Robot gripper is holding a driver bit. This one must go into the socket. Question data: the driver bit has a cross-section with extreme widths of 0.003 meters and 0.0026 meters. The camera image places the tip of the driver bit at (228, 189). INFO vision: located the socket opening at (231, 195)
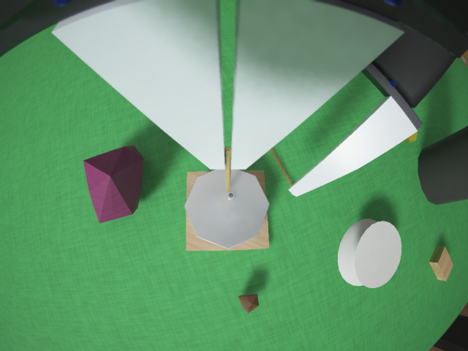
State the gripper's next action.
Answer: Move the driver bit 2.1 mm to the right and 3.5 mm toward the bottom of the picture. Then slide it straight in.
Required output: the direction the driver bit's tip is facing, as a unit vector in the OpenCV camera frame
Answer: [0.00, 0.32, 0.95]
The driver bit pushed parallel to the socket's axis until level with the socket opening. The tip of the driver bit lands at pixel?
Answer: (228, 190)
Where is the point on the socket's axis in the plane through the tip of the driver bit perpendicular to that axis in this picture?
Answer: (231, 194)
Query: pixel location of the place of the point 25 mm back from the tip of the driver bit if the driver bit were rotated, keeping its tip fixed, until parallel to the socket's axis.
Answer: (228, 179)
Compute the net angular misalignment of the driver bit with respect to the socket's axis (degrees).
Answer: 1
